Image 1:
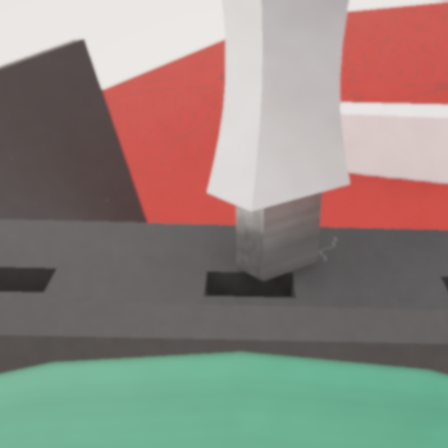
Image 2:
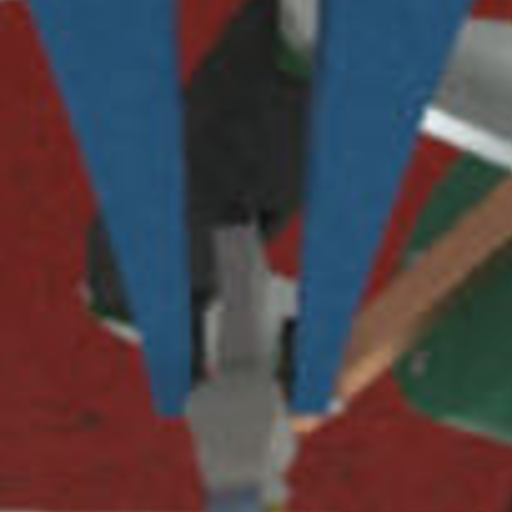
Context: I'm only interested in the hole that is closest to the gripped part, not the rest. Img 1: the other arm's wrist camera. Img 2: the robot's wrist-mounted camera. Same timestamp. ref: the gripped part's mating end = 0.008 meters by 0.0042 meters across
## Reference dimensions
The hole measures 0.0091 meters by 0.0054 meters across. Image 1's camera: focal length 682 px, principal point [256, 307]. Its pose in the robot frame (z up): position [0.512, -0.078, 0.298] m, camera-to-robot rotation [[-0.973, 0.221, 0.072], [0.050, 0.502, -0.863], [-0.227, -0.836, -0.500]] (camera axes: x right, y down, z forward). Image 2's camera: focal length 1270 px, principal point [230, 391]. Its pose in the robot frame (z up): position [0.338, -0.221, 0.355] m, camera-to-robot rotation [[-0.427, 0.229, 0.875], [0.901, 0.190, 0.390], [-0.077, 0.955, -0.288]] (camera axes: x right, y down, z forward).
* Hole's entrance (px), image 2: [253, 224]
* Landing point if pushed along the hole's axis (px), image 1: [277, 267]
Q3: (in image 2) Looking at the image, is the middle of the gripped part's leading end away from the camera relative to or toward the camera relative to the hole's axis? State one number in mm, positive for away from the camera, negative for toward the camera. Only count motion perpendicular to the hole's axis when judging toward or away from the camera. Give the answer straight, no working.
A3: -4.6
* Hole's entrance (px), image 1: [249, 284]
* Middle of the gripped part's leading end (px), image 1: [277, 265]
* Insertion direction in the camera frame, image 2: [-0.03, -0.86, 0.50]
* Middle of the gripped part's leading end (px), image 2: [241, 209]
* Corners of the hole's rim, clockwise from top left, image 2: [253, 205], [281, 213], [254, 243], [227, 235]
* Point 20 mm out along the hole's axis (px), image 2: [259, 323]
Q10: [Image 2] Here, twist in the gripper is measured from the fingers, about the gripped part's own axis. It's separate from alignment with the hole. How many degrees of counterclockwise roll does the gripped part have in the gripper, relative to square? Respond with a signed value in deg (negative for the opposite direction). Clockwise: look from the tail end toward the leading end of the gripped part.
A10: 12
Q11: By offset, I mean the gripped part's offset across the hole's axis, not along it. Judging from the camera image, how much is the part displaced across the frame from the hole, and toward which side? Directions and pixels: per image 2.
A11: 1.9 mm toward the left
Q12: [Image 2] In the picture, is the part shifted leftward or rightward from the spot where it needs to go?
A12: It's shifted leftward.
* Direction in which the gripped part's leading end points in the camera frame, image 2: [0.00, -0.86, 0.51]
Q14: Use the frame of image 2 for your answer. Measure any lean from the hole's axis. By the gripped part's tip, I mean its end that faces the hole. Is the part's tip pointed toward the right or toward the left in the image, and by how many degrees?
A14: Toward the right, 2°
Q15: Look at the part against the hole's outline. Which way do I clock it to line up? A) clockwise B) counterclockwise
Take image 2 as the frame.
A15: A
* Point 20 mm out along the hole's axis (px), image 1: [255, 84]
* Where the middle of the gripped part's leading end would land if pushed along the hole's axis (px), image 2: [241, 208]
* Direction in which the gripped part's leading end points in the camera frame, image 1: [-0.02, 0.88, 0.47]
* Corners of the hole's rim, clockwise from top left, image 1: [206, 271], [292, 273], [295, 297], [203, 296]
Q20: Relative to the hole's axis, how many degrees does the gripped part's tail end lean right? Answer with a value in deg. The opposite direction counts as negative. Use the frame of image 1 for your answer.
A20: -1
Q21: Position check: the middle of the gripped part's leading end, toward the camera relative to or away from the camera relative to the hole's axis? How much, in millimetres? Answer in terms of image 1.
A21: Away, 4.1 mm
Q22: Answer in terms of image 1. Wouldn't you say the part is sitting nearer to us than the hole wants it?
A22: No
